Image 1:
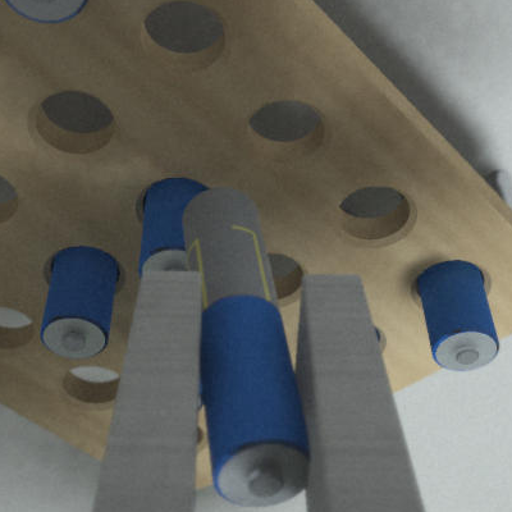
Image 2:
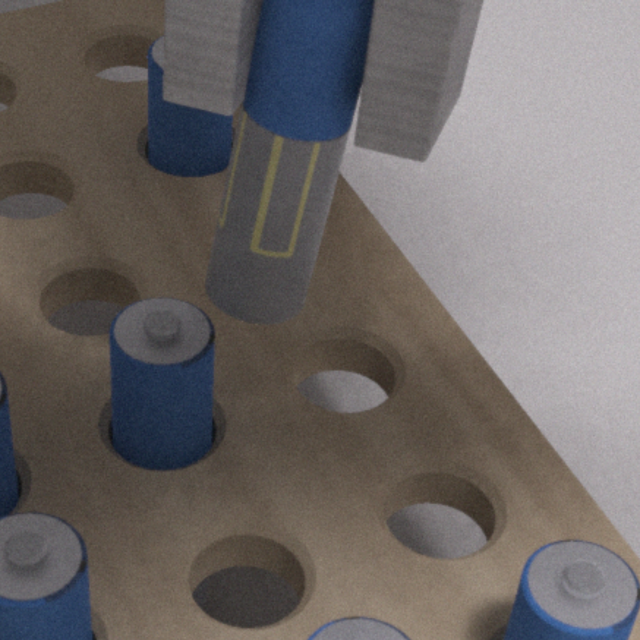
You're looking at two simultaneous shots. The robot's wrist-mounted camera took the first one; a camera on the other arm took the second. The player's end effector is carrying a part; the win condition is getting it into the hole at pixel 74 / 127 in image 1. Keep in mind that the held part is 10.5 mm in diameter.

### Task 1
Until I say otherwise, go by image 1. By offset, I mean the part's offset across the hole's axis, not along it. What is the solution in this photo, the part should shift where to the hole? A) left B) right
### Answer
A

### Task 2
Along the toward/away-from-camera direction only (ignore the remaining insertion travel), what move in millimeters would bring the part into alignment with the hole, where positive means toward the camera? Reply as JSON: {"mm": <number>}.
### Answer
{"mm": 3.2}

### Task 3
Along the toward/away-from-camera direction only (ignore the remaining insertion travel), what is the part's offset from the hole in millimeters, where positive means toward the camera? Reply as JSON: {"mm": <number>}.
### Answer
{"mm": -3.2}

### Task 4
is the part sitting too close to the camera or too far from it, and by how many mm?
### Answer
too far from the camera, 3.2 mm

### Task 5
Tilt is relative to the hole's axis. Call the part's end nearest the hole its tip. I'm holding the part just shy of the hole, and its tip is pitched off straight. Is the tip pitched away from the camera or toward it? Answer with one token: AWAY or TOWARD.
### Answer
AWAY

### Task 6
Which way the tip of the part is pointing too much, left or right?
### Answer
It points too much to the left.

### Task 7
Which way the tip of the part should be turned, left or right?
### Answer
It should be turned to the right.
